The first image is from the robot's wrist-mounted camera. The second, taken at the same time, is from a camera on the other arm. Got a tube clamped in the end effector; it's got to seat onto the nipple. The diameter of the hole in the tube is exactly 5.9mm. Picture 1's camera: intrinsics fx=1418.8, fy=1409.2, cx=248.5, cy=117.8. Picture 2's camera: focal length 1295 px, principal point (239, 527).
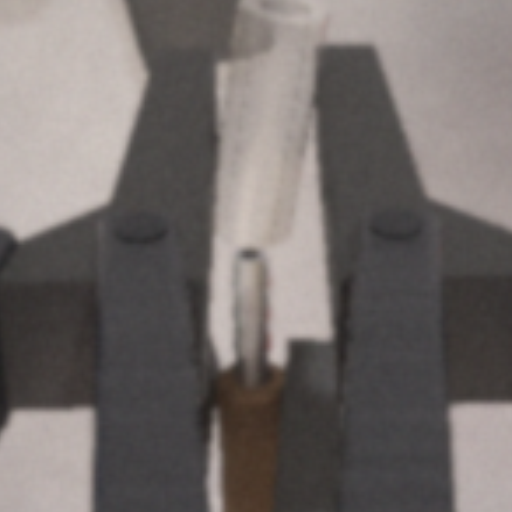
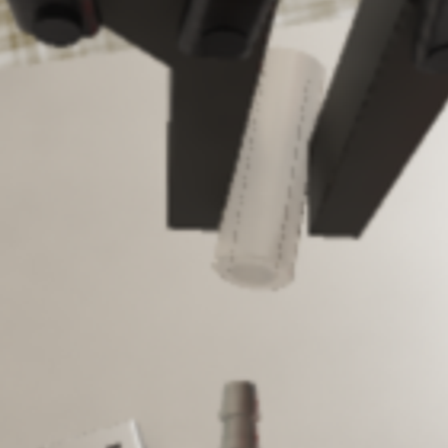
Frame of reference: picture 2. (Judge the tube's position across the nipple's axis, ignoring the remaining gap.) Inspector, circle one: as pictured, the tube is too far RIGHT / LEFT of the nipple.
Right
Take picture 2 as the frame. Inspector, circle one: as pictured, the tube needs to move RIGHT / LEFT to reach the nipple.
Left
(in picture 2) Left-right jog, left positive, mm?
1.6 mm
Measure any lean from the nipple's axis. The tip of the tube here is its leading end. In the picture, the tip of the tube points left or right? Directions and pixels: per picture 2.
left
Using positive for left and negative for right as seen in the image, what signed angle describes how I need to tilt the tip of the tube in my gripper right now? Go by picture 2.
-9°
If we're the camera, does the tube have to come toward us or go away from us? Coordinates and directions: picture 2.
away from us
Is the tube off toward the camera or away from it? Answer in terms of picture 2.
toward
